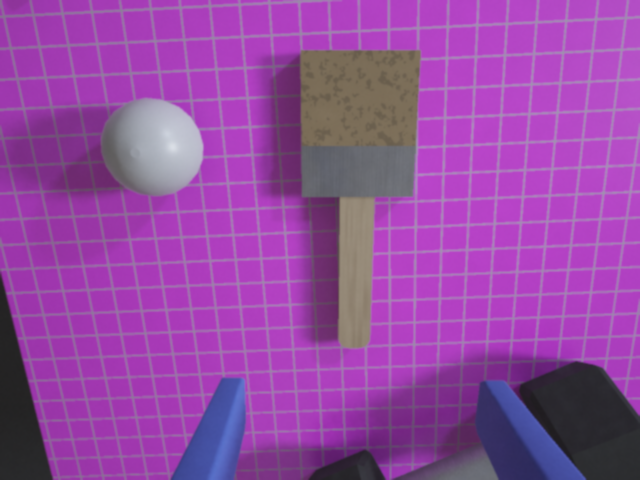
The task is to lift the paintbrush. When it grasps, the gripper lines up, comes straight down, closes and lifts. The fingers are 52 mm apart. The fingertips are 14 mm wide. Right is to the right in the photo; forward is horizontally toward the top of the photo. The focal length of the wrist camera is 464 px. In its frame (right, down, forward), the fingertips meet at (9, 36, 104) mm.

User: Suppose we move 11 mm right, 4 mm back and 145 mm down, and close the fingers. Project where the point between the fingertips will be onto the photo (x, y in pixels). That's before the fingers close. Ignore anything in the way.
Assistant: (359, 239)

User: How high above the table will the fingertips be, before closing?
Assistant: 15 mm

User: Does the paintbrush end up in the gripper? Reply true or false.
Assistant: false

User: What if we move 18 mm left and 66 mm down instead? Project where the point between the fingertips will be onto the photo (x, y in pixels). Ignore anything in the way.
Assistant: (295, 289)

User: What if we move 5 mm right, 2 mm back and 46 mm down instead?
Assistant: (364, 320)
